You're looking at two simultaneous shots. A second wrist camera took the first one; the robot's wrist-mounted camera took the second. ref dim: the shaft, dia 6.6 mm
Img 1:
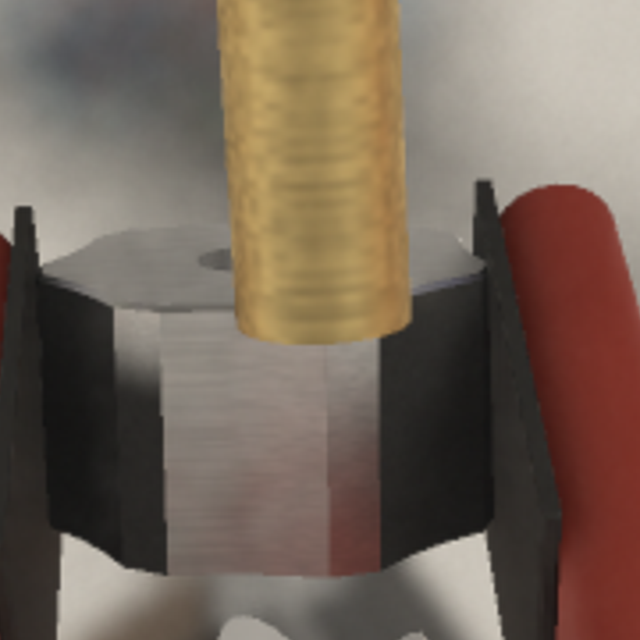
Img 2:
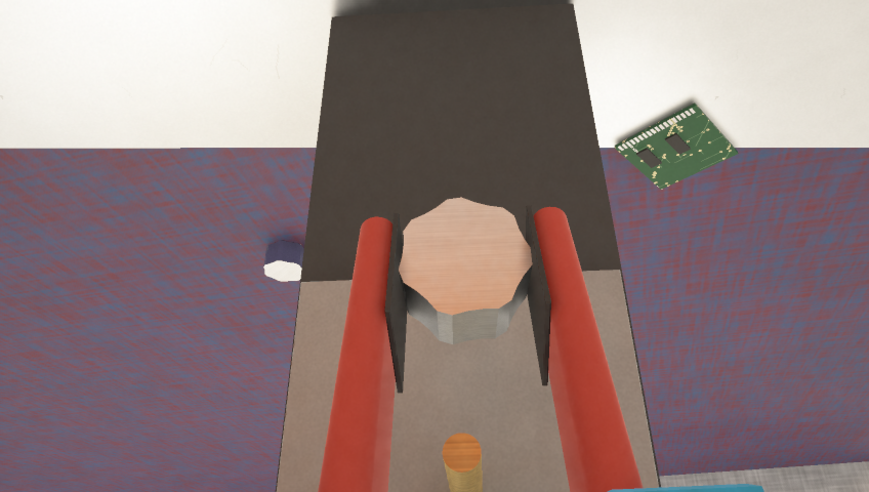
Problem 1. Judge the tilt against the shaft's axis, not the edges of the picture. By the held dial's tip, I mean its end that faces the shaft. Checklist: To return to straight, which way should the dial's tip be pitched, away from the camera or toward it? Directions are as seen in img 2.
The tip should be pitched 2.2° toward the camera.
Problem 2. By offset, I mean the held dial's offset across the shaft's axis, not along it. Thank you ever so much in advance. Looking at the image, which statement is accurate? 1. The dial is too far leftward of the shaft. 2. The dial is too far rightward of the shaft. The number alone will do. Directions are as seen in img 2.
2
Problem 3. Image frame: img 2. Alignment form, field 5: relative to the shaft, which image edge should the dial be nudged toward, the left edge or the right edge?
Left edge
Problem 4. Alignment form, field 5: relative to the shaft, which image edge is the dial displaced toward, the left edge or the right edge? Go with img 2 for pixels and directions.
Right edge
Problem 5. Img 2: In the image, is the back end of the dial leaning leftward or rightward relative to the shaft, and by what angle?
Rightward, 1.7°
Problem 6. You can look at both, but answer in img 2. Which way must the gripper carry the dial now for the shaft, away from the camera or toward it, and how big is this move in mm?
Toward the camera, 29.0 mm.
